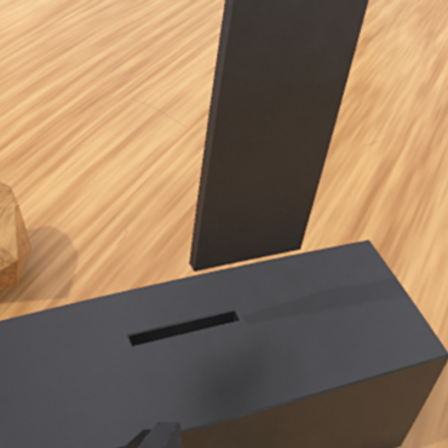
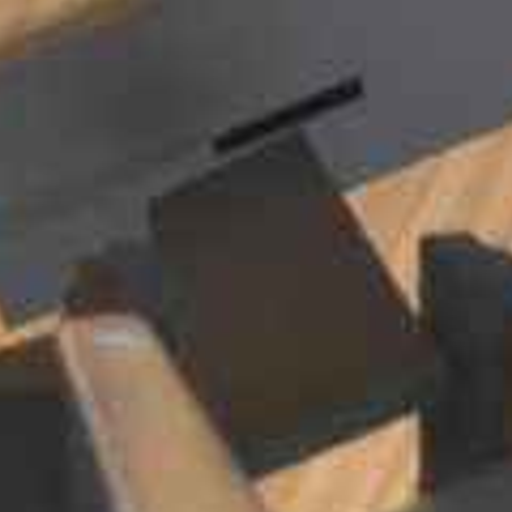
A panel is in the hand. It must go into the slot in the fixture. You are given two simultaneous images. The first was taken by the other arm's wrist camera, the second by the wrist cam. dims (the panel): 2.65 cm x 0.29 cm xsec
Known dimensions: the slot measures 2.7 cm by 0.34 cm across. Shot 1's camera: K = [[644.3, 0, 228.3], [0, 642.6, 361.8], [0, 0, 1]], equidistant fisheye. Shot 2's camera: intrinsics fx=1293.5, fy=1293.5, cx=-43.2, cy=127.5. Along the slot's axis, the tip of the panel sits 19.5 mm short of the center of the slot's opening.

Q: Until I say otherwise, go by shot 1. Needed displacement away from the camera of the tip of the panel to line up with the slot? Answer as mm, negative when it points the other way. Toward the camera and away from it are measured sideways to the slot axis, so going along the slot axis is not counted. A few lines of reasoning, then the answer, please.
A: Shot 1: leading end at [246, 256], slot at [184, 327]
Shot 2: leading end at [227, 172], slot at [287, 117]
Let g be the gap along the axis, d the offset away from shot 1's camera, and s the offset to the right in shot 1
s ≈ 13.0 mm
In shot 1 it looks 16.0 mm out along the axis: 0.65 g + 0.76 d - 0.05 s = 16.0
In shot 2 it looks 12.6 mm across the axis (down is positive): 0.75 d + 0.67 s = 12.6
Solving: g = 19.6 mm, d = 5.2 mm
So: -5.2
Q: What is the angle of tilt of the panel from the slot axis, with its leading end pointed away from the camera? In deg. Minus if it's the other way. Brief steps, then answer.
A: If it were straight, the panel would be seen about 47° from end-on
It's seen about 49° from end-on
Its back end leans 49 - 47 = 2° away from the camera, so its leading end points towards the camera
So: -2
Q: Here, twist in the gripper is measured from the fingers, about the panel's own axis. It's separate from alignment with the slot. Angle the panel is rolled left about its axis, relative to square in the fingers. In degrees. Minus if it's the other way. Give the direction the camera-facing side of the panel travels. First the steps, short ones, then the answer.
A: Across its leading end, its midline runs from [191, 268] to [297, 246]
Square in the fingers, that would run from [186, 250] to [304, 263]
So it's rolled about 26° right
So: -26
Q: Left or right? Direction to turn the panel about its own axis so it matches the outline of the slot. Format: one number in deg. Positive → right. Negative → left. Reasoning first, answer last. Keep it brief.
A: Across its leading end, its midline runs from [191, 268] to [297, 246]
Matched to the slot, that would run from [189, 265] to [299, 249]
So it's rolled about 4° right
So: -4
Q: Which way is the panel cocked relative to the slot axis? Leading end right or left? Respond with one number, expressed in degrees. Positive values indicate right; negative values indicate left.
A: -4
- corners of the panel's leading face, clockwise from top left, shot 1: [188, 263], [294, 242], [300, 250], [194, 272]
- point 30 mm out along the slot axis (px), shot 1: [186, 232]
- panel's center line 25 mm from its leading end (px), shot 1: [265, 163]
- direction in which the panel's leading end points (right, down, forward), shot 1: [-0.13, 0.63, 0.77]
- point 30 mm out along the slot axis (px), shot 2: [325, 149]
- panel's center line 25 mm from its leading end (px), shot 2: [239, 214]
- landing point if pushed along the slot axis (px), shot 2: [211, 149]
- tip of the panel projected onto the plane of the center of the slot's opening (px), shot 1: [239, 314]
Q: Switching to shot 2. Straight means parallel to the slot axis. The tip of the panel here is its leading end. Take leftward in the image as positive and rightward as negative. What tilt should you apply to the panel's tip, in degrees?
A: 4°
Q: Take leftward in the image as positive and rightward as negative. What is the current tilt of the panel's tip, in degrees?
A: -4°
